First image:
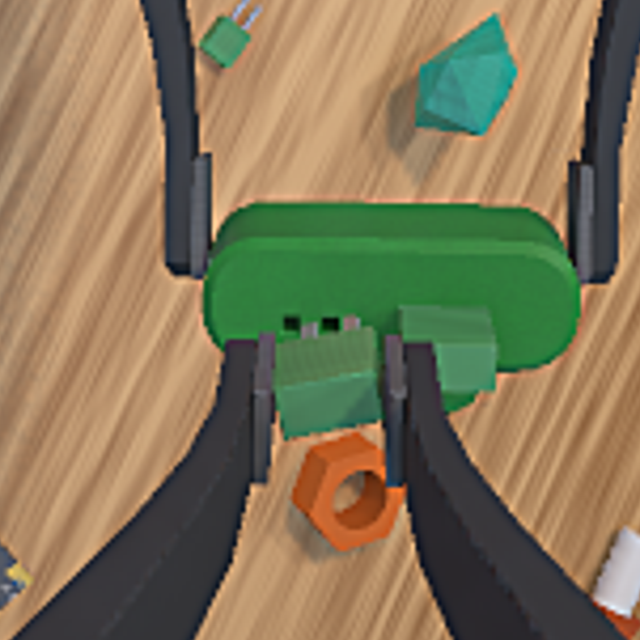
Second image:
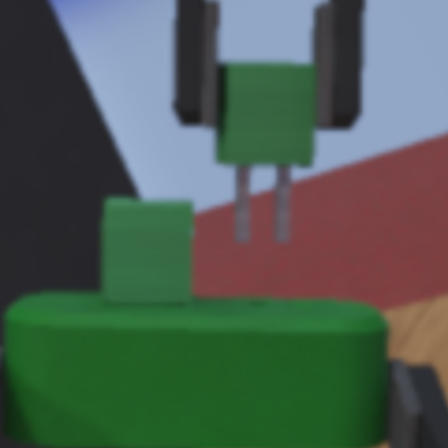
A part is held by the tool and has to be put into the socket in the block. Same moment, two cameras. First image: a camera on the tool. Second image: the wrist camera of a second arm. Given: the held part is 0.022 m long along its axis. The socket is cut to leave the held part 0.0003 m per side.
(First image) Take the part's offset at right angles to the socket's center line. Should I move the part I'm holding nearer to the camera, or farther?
I should move it farther.
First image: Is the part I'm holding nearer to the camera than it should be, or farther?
It's nearer than it should be.
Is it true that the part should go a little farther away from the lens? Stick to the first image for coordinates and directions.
Yes
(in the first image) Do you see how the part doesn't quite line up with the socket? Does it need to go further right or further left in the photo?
It needs to go further left.
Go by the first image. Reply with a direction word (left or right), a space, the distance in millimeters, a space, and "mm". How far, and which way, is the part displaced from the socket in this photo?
right 3 mm
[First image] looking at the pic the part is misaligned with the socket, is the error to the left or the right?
to the right
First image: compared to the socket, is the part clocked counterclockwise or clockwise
counterclockwise
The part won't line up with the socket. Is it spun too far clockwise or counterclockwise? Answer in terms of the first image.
It's spun 13° too far counterclockwise.
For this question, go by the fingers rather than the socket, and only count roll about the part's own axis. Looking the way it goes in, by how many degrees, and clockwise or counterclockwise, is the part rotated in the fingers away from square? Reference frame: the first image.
It's rotated 13° counterclockwise away from square.
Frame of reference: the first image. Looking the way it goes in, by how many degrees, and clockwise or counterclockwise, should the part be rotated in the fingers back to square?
It should be rotated 13° clockwise back to square.
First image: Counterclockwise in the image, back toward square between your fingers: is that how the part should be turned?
No
